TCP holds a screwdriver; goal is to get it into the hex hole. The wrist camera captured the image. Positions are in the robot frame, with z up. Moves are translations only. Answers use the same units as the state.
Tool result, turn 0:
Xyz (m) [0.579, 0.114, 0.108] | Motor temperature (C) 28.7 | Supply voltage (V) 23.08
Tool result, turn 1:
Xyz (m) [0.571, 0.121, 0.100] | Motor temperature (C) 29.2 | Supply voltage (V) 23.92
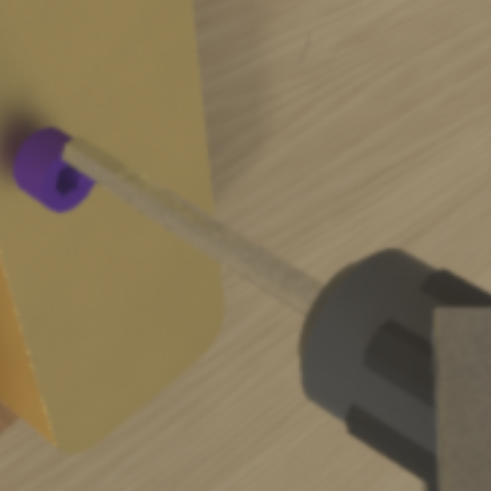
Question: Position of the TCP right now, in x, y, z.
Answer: [0.571, 0.121, 0.100]
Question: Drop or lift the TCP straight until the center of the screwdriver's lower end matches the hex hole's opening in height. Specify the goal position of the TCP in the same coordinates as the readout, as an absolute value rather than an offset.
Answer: [0.571, 0.121, 0.100]
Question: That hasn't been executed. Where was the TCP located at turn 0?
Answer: [0.579, 0.114, 0.108]
